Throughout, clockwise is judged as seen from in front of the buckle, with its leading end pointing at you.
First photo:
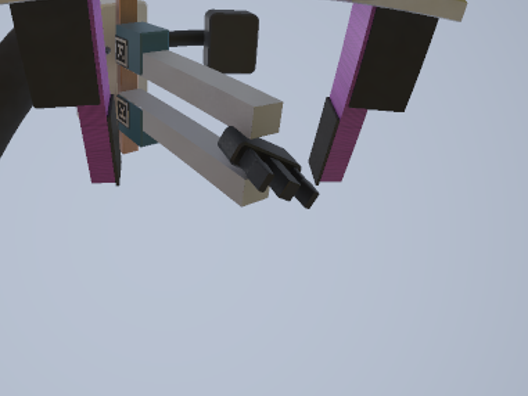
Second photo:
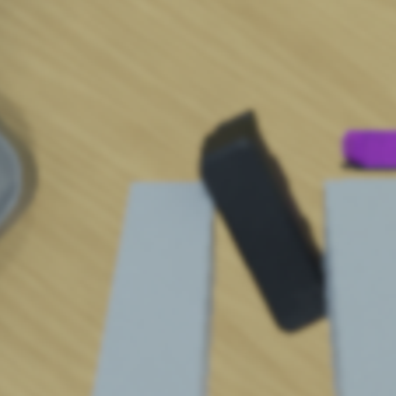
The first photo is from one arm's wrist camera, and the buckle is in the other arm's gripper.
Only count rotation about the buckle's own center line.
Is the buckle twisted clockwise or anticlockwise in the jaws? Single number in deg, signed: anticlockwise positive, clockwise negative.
-25
